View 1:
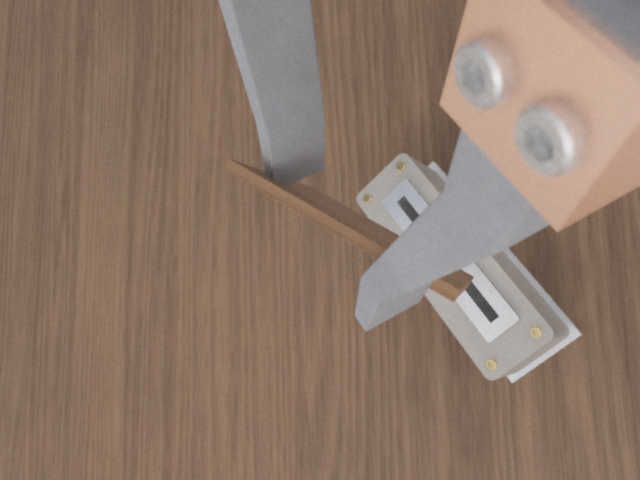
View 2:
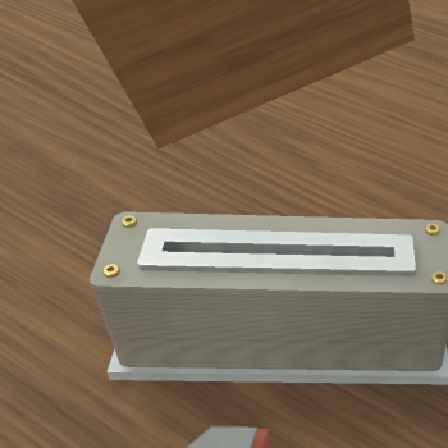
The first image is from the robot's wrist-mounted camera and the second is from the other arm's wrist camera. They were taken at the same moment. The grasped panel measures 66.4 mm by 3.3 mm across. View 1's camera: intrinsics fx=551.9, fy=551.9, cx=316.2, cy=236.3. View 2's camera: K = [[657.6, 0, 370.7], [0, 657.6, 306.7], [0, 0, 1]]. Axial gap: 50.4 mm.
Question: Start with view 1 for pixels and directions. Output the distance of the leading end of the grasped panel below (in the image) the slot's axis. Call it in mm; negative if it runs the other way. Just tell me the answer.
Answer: -2

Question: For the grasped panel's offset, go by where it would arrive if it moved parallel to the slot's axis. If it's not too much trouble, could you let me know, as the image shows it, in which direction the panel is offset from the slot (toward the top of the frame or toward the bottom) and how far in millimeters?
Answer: Toward the top of the frame, 2 mm

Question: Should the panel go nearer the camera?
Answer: Yes

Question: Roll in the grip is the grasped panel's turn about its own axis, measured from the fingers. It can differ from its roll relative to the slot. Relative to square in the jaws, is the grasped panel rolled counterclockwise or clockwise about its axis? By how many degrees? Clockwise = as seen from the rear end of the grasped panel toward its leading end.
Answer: 22 degrees counterclockwise

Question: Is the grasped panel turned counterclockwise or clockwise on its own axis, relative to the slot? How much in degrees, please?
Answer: 21 degrees counterclockwise

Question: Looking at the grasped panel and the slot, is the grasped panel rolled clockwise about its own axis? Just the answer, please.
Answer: No

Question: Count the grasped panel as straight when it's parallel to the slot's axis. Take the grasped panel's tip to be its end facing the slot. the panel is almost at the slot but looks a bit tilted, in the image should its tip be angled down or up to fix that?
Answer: its tip should be angled down.

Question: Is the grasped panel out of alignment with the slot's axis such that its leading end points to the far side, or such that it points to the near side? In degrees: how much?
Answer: 16 degrees to the far side

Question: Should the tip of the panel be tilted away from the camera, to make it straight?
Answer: No

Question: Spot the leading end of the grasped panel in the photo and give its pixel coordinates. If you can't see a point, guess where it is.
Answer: (387, 233)

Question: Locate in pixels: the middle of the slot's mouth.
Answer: (444, 255)

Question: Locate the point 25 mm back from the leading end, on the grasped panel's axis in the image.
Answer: (371, 231)

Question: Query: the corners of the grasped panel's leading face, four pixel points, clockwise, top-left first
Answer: (312, 187), (474, 276), (469, 285), (308, 195)

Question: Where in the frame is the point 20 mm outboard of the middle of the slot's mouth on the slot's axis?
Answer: (426, 250)

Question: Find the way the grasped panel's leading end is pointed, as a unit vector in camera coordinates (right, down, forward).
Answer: [0.32, 0.03, 0.95]

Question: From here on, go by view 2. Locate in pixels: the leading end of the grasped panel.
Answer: (286, 90)

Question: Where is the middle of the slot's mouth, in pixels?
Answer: (279, 249)

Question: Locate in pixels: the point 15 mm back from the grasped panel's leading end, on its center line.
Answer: (267, 33)

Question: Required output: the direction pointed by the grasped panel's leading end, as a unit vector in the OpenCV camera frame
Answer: [0.18, 0.57, 0.80]

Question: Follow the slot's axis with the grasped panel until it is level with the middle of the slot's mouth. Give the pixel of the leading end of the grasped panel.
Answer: (293, 249)

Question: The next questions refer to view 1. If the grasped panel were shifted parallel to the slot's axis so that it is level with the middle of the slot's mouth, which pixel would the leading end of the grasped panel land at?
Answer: (439, 248)

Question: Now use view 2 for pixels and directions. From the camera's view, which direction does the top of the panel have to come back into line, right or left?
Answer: Right
